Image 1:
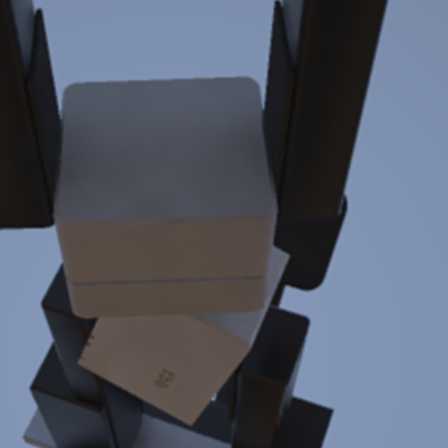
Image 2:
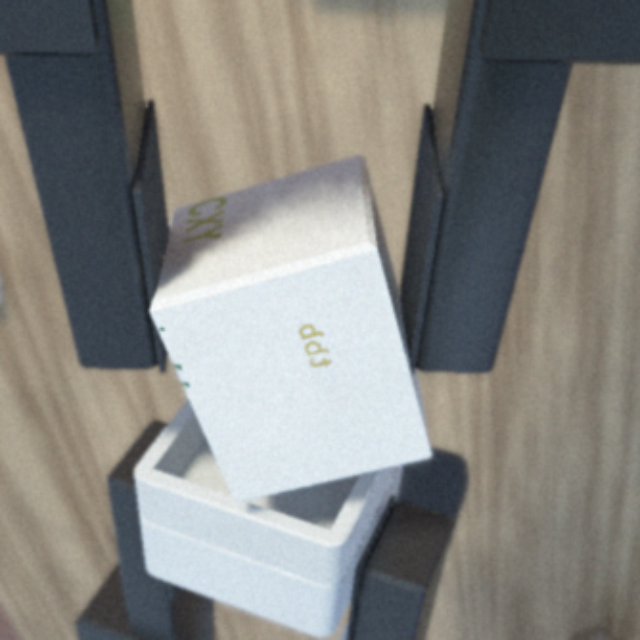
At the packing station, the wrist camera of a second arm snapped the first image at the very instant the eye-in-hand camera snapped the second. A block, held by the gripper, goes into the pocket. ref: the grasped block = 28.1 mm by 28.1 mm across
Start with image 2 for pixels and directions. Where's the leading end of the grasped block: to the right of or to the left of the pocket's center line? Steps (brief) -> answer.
Leading end at (330, 424), pocket at (278, 437)
Gap along the axis ≈ 6.5 mm
Pushed straight in, it lands at (327, 455)
Its miss has a component of 50.1 px right
Scale that way ≈ 6.42 px/mm
Offset = 50.1 / 6.42 = 7.8 mm
Answer: Right

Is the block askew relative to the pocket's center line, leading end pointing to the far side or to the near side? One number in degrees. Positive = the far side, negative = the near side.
-7

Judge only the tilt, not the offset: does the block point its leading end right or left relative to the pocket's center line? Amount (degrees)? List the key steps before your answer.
Leading end at (330, 424)
30 mm back along its center line: (269, 243)
If it were straight, that would be at (346, 250)
The difference has a component of 77.6 px left
At about 7.81 px/mm, that's 77.6 / 7.81 = 9.9 mm
Its tail end leans asin(9.9 / 30) = 19° that way, so its leading end points right
Answer: 19 degrees right

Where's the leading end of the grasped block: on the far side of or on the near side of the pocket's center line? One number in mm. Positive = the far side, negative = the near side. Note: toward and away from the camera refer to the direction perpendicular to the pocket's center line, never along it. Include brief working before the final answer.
Image 2: leading end at (330, 424), pocket at (278, 437)
Image 1: leading end at (210, 262), pocket at (166, 243)
Let g be the gap along the axis, d the offset away from image 2's camera, and s the offset to the right in image 2
s ≈ 7.8 mm
In image 2 it looks 2.2 mm out along the axis: 0.72 g + 0.69 d - 0.02 s = 2.2
In image 1 it looks 8.5 mm across the axis (right is positive): -0.35 d + 0.94 s = 8.5
Solving: g = 6.5 mm, d = -3.3 mm
Answer: -3.3

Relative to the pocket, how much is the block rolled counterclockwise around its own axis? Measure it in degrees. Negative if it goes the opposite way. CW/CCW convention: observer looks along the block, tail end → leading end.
24

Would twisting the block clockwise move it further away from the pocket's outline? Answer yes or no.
No
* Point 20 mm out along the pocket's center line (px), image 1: (168, 307)
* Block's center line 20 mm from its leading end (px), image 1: (176, 320)
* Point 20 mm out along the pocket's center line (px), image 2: (282, 334)
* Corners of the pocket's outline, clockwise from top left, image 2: (234, 357), (396, 407), (330, 530), (152, 468)
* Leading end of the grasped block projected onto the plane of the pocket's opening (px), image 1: (211, 240)
